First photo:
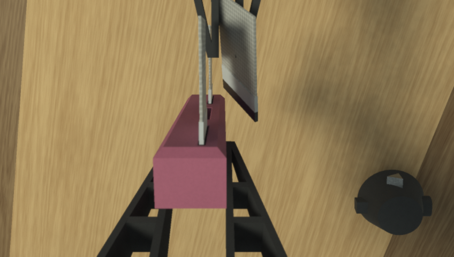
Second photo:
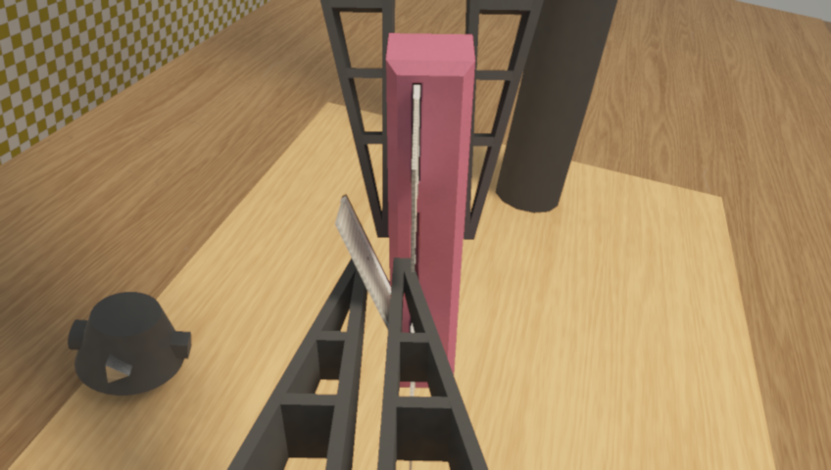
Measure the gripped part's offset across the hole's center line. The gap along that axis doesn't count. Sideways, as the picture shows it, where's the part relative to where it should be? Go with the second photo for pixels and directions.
Too far left
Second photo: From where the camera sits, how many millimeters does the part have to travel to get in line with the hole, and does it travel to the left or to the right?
12.0 mm, to the right
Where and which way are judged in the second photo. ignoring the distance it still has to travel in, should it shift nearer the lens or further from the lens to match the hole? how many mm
further from the lens, 7.1 mm
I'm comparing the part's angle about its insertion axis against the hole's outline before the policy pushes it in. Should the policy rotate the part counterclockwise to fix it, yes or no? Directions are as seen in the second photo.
No.
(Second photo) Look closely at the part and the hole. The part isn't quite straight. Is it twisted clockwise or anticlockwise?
anticlockwise
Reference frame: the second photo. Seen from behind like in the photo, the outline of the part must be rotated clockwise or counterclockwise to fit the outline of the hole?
clockwise
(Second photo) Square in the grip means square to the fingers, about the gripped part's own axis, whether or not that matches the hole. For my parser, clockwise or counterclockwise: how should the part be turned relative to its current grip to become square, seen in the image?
clockwise
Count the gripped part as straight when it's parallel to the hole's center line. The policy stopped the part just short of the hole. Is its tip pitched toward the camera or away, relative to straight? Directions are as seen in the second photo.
Its tip is pitched away from the camera.
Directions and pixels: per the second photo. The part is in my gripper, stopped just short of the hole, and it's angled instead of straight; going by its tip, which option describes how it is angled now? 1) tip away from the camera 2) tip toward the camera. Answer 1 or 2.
1
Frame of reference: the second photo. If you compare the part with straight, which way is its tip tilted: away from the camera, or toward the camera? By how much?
Away from the camera, 27 degrees
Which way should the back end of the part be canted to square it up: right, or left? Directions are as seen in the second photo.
It should be canted left.
